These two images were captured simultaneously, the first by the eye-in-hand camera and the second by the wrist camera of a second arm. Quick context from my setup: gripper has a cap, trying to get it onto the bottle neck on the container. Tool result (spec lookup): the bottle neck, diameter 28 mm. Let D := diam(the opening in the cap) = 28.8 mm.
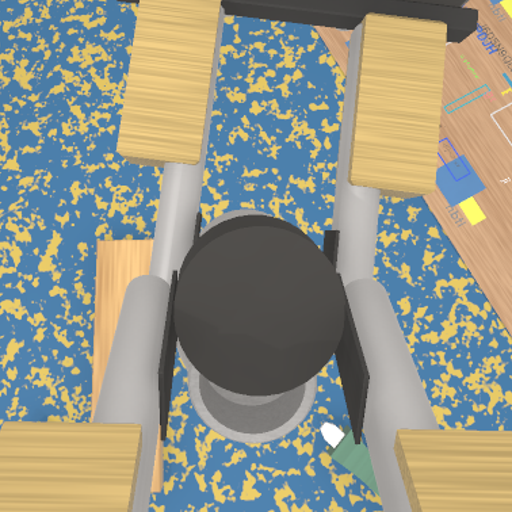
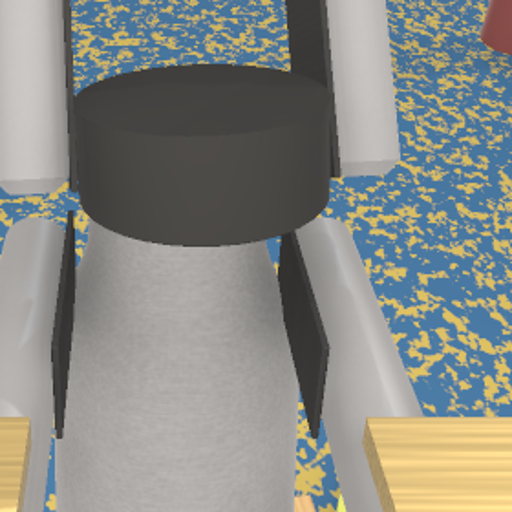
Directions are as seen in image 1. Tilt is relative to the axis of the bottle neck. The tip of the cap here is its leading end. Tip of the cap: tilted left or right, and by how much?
Left by 3°

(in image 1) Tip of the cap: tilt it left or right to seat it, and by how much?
Right by 3°

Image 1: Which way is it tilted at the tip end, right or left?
left

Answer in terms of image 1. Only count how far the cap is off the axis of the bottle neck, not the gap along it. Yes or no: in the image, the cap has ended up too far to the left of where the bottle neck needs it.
No

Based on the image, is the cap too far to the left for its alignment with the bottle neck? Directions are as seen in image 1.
No

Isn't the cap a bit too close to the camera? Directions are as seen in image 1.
Yes

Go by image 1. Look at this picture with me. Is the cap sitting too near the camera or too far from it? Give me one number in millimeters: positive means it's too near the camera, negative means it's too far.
+20.5 mm

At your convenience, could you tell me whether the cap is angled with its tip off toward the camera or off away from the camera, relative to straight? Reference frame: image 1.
Away

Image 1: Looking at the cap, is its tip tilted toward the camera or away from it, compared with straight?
away

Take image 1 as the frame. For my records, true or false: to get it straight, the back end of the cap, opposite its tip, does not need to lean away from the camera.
False
